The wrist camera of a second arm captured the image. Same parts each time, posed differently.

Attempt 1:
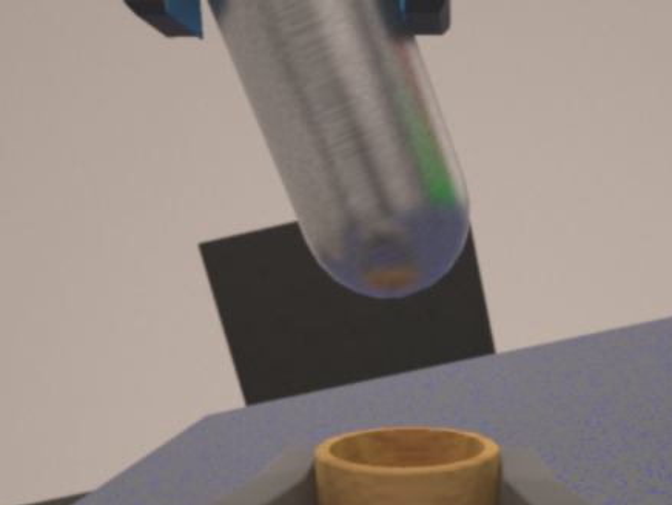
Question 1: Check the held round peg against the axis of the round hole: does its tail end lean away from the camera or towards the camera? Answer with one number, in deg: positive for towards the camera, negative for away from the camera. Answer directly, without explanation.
-1.3
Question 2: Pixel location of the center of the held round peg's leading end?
[416, 291]

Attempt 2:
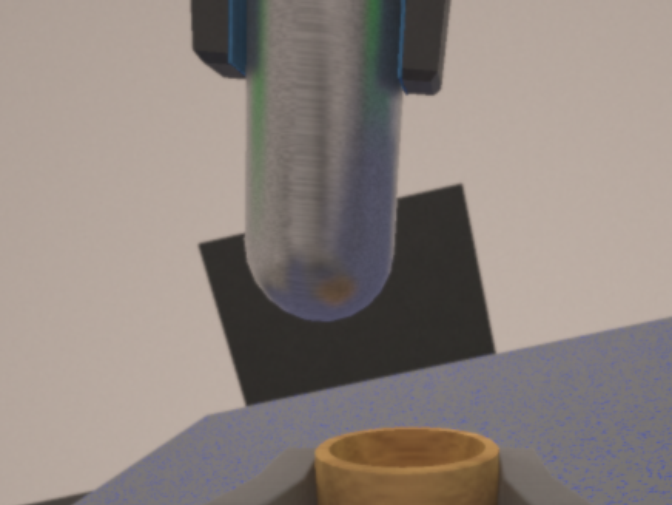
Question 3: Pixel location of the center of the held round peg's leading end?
[318, 319]

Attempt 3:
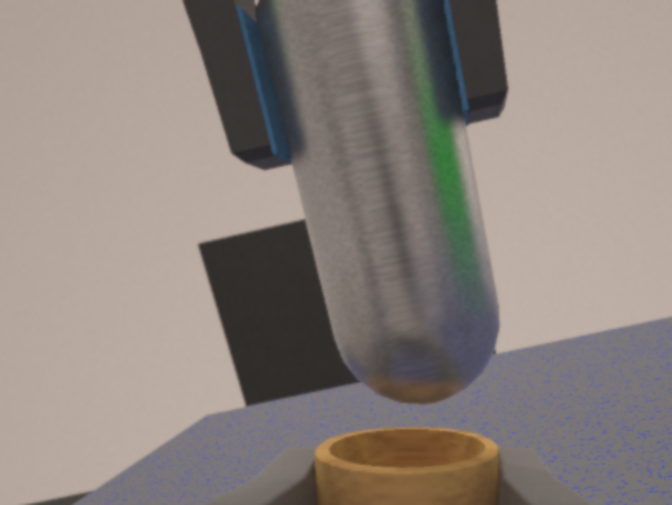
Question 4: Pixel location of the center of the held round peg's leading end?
[433, 399]

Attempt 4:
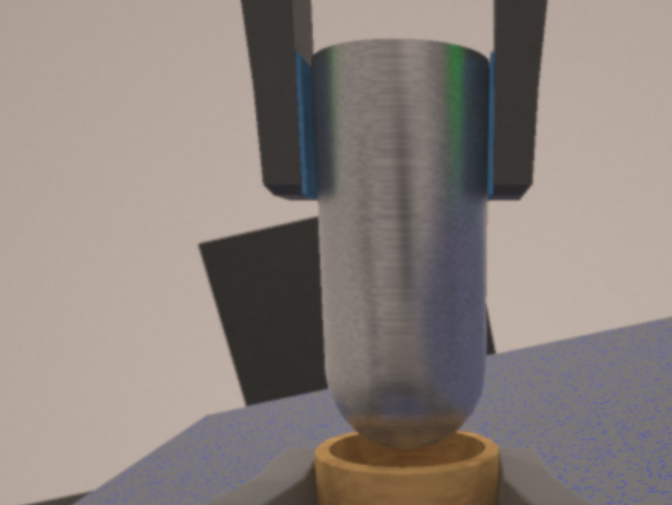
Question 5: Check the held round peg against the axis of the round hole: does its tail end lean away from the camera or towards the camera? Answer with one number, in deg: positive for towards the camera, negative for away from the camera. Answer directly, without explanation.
0.0
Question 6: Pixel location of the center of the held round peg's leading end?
[407, 445]

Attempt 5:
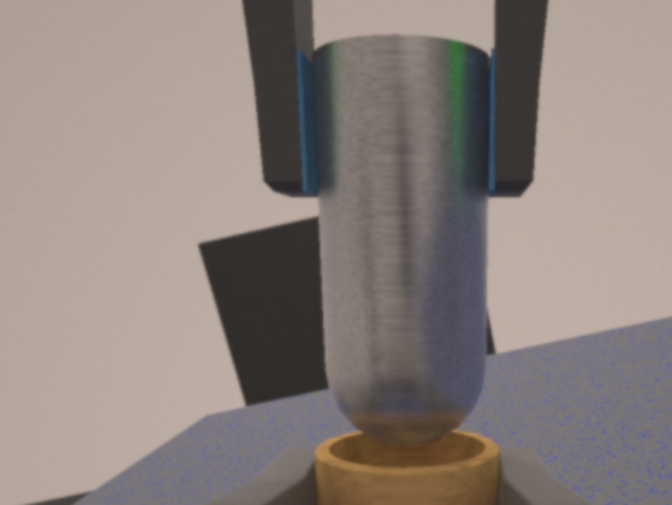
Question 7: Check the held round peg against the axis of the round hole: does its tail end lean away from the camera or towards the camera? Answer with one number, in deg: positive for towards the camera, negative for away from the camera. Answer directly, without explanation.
0.1
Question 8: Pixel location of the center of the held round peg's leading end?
[407, 442]

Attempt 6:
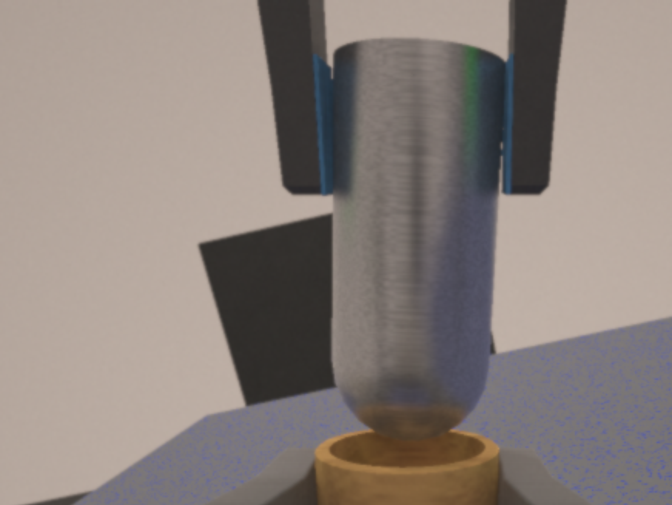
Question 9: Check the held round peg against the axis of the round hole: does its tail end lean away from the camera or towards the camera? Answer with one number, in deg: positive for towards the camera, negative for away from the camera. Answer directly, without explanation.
0.2
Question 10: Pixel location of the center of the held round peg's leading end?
[409, 437]

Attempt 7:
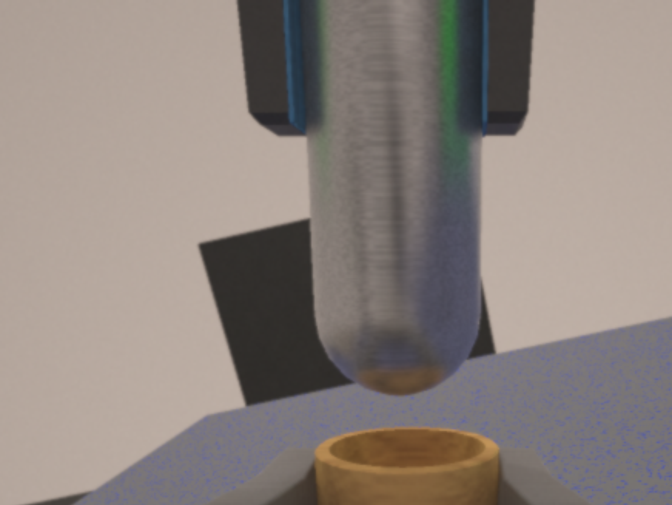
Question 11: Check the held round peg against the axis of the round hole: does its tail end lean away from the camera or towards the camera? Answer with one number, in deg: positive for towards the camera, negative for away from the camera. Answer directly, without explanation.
0.0
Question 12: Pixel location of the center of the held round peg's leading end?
[400, 393]

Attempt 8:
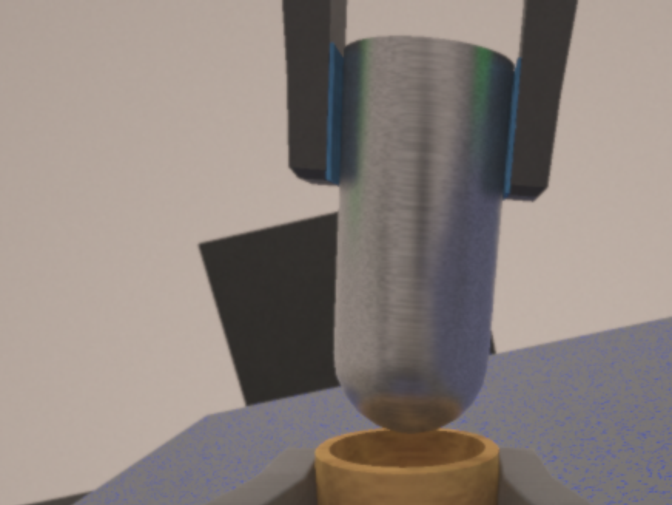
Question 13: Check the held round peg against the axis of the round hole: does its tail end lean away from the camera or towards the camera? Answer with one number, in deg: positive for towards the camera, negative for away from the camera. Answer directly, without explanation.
0.7
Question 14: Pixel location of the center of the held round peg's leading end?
[407, 430]
